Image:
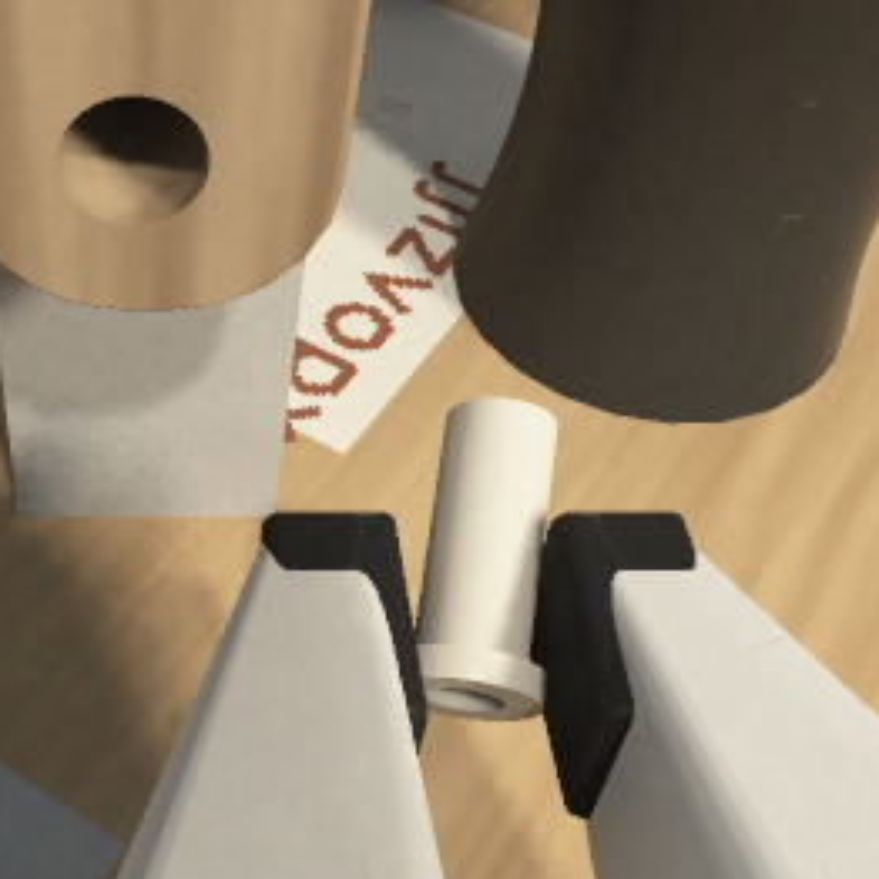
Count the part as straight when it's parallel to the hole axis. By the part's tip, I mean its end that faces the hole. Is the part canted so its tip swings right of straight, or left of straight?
Right
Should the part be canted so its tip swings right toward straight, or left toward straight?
Left
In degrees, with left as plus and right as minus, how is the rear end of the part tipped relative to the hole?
+14°
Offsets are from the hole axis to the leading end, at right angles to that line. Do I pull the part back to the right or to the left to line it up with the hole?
left
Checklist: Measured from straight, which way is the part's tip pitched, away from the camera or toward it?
The tip is pitched 17° toward the camera.
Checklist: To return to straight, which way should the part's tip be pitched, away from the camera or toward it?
The tip should be pitched 17° away from the camera.
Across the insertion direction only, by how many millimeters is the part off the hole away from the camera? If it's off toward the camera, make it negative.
+16.9 mm
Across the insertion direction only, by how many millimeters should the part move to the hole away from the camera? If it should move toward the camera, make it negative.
-16.9 mm
